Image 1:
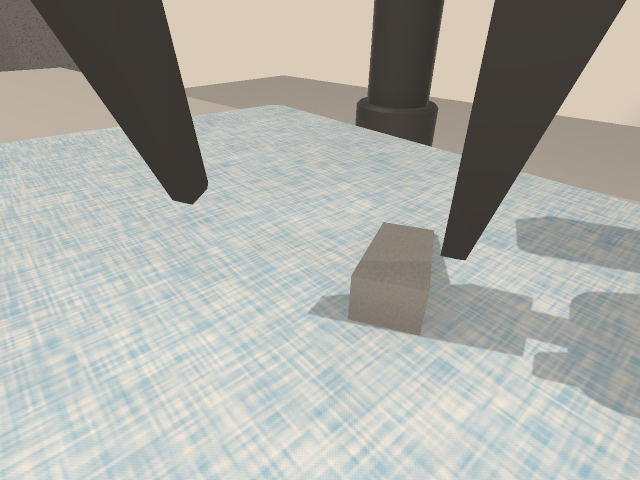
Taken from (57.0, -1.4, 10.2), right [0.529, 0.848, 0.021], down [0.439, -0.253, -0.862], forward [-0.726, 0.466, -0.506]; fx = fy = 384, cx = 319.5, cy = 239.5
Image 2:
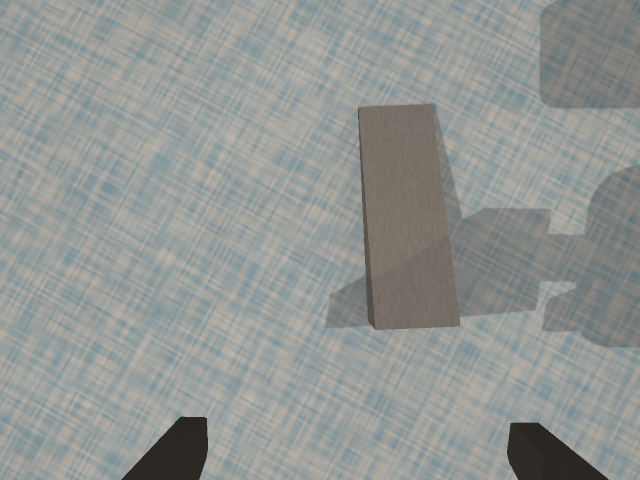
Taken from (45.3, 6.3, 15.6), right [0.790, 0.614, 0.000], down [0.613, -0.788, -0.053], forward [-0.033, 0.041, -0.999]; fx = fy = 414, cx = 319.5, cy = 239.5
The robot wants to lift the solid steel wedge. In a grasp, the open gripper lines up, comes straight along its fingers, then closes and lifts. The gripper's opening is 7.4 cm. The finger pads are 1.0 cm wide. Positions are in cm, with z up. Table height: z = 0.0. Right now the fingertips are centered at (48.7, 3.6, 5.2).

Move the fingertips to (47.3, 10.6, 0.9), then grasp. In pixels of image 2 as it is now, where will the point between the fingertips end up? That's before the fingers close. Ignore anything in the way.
(436, 200)

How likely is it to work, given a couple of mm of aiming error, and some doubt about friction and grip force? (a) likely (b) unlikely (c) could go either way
c

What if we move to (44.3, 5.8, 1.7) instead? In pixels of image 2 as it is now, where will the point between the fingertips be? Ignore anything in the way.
(287, 255)

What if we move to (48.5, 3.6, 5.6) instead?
(354, 437)
